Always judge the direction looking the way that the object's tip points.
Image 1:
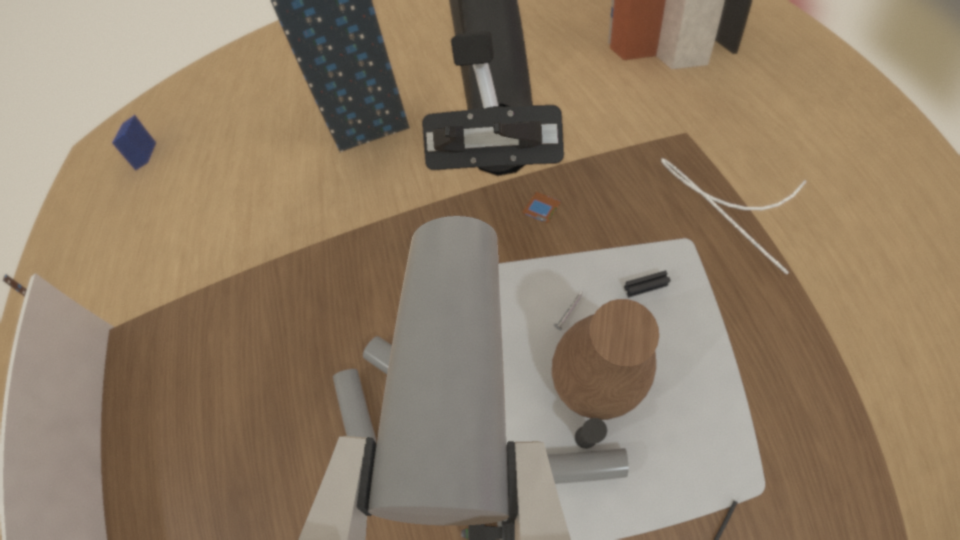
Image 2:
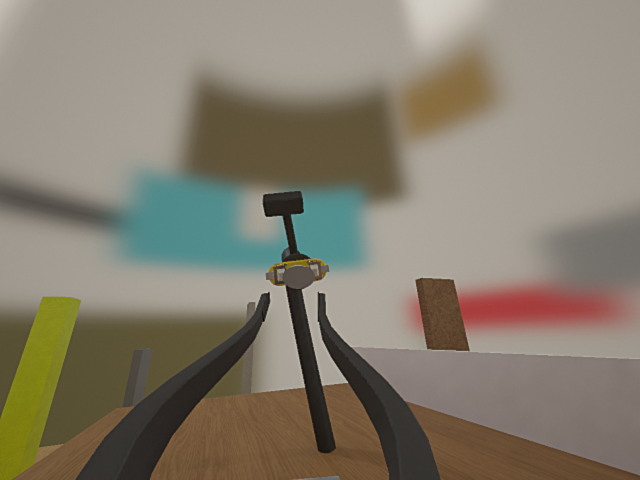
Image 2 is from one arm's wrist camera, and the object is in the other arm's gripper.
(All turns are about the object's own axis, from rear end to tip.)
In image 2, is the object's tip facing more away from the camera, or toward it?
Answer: Toward
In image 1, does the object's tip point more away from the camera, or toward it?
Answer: Away
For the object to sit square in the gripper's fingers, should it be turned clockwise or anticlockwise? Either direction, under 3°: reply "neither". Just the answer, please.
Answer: Clockwise
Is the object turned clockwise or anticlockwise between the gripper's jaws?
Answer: Anticlockwise
